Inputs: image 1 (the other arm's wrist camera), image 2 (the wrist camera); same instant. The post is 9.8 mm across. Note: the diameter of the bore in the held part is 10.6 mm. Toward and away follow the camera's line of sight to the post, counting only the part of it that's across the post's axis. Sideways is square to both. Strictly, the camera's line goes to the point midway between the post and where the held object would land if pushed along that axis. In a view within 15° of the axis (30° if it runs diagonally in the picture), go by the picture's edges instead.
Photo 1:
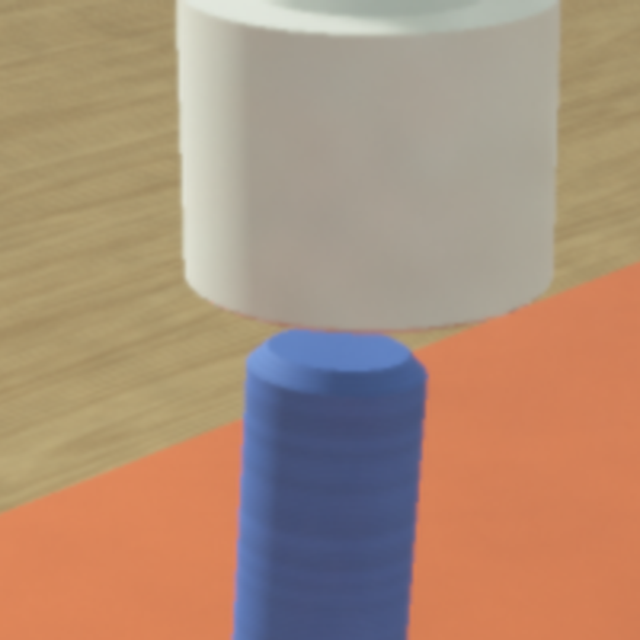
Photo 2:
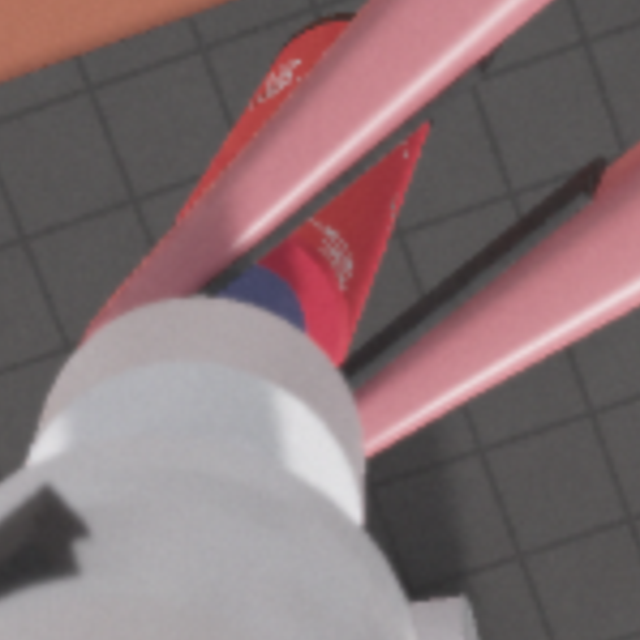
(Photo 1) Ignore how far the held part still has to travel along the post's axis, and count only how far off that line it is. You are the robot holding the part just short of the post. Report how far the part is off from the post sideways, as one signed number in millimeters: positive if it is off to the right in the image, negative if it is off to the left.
+1.4 mm

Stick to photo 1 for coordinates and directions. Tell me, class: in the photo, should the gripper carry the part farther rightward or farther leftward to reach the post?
It should carry it farther leftward.

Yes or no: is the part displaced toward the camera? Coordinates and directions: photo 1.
Yes

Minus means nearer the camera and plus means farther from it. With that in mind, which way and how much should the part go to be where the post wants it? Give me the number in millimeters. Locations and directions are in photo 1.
+7.3 mm

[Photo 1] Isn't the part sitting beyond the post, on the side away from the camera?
No

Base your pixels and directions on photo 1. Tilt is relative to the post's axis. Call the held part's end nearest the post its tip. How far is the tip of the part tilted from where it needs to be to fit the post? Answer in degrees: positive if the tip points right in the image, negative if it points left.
+4°

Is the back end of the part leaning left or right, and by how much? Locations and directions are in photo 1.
Left, 4°

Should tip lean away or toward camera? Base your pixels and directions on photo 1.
toward

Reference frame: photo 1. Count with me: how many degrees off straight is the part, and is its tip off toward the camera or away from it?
2 degrees, away from the camera.

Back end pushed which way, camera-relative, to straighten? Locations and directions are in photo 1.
Away from the camera.
